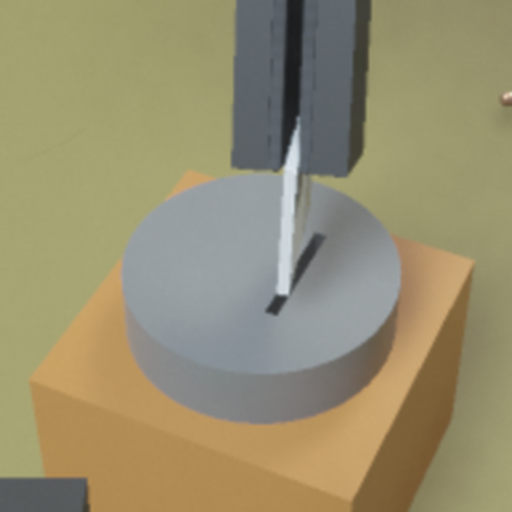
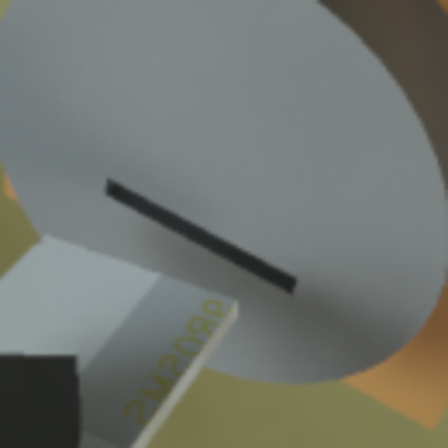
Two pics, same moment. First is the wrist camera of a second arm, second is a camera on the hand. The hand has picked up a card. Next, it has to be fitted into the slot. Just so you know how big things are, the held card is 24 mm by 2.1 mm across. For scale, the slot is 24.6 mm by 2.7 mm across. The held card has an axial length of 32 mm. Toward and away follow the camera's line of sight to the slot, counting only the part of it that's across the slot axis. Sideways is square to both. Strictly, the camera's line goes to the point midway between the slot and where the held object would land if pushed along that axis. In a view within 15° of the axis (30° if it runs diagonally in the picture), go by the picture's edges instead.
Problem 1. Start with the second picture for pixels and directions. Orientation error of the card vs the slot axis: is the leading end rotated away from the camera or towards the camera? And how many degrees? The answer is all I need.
Towards, 2°
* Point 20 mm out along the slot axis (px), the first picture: (298, 199)

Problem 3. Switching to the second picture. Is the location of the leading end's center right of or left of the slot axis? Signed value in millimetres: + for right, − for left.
-2.2

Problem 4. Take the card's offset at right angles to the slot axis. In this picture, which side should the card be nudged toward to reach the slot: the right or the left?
It should be nudged toward the right.
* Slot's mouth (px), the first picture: (296, 272)
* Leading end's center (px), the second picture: (138, 272)
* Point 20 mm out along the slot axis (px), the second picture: (99, 351)
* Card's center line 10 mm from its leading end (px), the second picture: (86, 334)
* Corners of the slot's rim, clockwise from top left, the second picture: (107, 177), (297, 278), (292, 294), (104, 194)
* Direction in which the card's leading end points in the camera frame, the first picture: [-0.04, 0.72, 0.69]
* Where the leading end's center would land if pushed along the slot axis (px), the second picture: (178, 227)
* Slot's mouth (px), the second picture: (197, 235)
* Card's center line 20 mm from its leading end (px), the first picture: (299, 174)
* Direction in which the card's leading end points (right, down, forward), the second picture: [0.47, -0.53, 0.70]
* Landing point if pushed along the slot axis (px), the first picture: (293, 281)
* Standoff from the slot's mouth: 8.5 mm
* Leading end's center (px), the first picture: (293, 250)
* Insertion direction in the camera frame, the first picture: [-0.01, 0.73, 0.69]

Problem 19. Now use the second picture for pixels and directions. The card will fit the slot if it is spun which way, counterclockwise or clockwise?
clockwise

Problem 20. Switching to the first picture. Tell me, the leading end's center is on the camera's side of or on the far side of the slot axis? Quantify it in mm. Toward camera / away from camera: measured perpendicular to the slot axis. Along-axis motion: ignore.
Camera's side, 2.4 mm

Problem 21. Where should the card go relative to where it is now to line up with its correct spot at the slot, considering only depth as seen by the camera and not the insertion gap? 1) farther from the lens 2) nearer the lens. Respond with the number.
1

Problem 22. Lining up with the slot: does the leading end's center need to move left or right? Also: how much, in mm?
Right, 0.7 mm

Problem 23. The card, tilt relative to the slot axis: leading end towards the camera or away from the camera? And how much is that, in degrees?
Away, 1°
